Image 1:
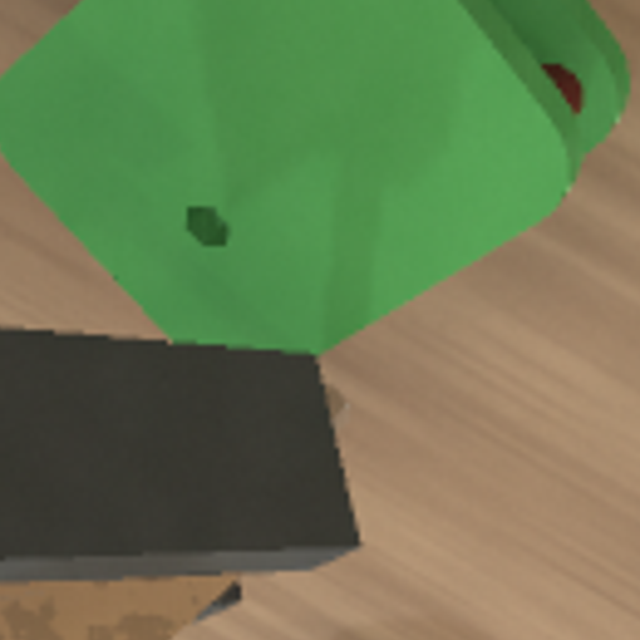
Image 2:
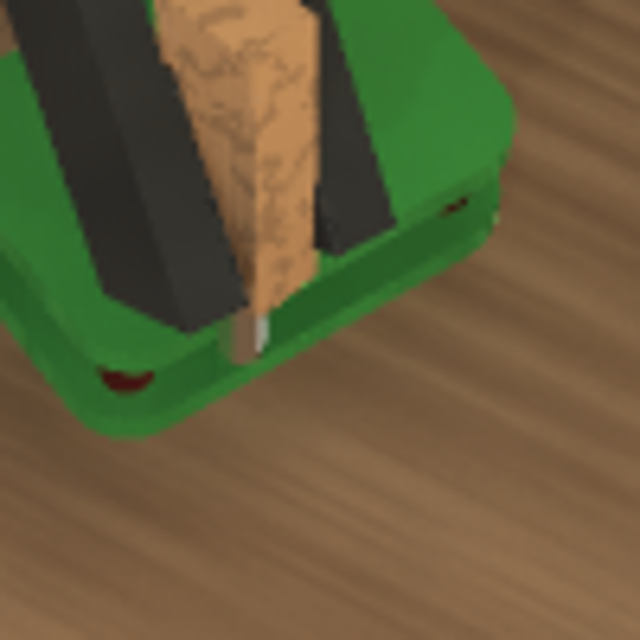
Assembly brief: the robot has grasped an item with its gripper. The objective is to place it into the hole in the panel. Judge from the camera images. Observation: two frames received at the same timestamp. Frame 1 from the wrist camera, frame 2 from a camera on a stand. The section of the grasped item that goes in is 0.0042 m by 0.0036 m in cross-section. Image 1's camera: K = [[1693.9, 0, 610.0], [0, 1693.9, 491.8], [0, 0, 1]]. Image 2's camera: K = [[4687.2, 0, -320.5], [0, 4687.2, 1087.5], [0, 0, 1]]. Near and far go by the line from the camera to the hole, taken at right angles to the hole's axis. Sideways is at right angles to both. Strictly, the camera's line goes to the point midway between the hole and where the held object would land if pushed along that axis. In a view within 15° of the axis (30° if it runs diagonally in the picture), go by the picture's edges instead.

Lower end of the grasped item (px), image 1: (330, 405)
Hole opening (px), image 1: (207, 226)
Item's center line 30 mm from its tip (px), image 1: (112, 586)
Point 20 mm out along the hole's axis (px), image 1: (74, 359)
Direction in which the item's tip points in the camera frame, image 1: [0.40, -0.48, 0.78]
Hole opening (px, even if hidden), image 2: (144, 194)
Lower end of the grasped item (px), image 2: (241, 348)
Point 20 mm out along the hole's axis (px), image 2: (155, 63)
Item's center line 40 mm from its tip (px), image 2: (235, 26)
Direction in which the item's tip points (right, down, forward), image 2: [0.11, 0.51, 0.85]
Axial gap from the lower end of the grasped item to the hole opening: 1.0 mm
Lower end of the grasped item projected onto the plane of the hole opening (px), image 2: (240, 354)
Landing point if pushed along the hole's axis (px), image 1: (335, 398)
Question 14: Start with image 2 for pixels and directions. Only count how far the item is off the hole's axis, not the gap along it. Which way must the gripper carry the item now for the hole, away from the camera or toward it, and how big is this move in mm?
Away from the camera, 15.4 mm.
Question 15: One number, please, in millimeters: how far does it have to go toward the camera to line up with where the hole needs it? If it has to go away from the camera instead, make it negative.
-15.4 mm
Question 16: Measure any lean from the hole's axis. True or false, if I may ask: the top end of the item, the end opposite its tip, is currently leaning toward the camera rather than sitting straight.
False
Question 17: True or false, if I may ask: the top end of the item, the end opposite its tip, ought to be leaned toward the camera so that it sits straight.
True
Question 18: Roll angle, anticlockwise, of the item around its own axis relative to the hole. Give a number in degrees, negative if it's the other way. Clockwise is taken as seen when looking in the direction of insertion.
10
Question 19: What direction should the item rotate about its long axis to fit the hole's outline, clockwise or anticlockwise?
Clockwise
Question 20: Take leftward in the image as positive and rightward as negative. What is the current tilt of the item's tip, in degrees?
-5°
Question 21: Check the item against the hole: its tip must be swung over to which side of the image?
Left
